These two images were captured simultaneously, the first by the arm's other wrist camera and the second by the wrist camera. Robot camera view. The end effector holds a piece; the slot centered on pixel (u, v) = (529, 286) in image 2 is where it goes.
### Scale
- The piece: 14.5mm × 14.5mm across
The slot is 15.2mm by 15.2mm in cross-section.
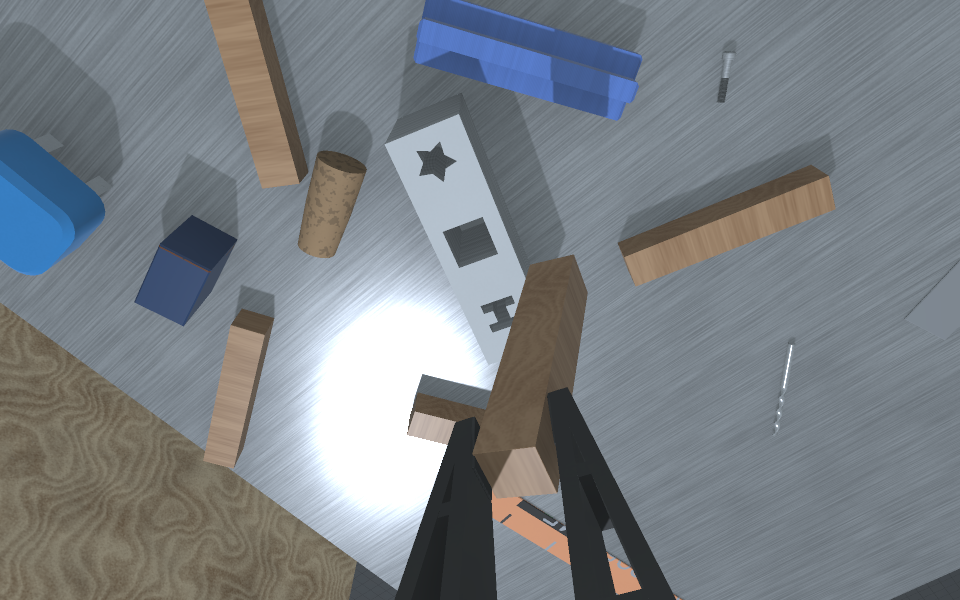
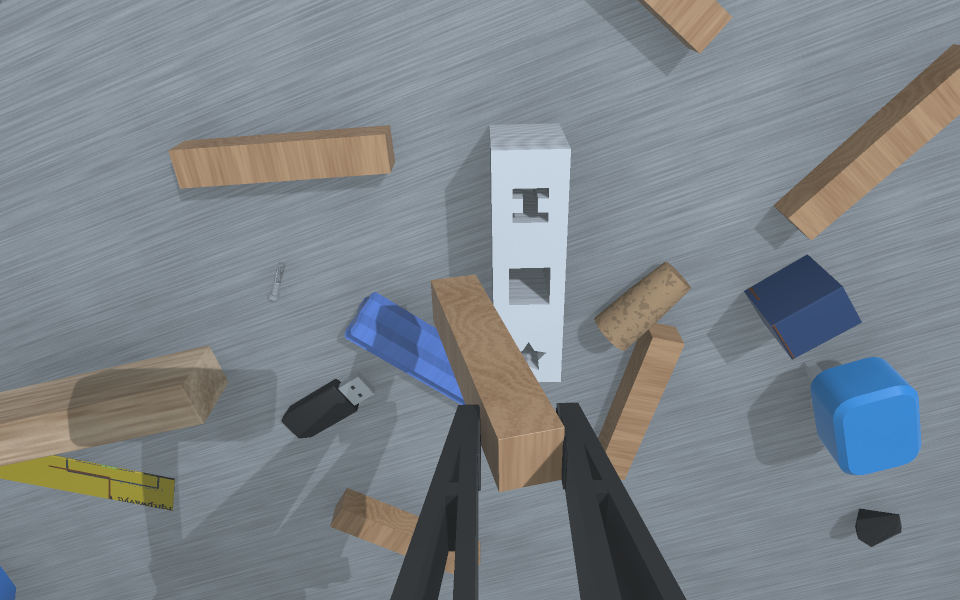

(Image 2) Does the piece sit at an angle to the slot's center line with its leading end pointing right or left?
Left
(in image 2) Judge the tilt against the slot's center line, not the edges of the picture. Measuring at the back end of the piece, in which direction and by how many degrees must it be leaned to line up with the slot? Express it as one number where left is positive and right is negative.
+14°
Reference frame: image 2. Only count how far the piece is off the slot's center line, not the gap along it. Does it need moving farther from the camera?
Yes.
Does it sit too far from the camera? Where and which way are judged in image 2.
No.
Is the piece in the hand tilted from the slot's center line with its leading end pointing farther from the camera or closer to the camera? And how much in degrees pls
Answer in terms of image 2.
Farther, 1°
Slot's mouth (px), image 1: [470, 243]
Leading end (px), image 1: [558, 278]
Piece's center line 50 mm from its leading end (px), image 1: [535, 382]
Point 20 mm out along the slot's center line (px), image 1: [469, 267]
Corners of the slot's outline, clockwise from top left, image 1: [442, 231], [482, 216], [498, 253], [459, 268]
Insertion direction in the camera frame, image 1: [0.00, -0.47, 0.88]
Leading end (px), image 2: [454, 297]
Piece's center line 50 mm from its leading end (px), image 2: [494, 382]
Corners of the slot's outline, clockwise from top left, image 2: [508, 268], [550, 267], [549, 304], [508, 305]
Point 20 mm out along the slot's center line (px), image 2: [533, 313]
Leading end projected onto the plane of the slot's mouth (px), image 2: [456, 261]
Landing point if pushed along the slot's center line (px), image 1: [550, 243]
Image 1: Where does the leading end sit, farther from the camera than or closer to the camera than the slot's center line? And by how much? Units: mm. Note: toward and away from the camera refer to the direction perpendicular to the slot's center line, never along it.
Farther, 3.7 mm
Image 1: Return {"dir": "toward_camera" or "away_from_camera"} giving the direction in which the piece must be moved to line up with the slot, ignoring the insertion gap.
{"dir": "toward_camera"}
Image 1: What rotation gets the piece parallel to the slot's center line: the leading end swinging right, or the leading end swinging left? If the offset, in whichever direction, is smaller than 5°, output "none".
Left
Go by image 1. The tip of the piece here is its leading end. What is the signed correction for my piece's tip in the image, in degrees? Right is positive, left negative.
-13°
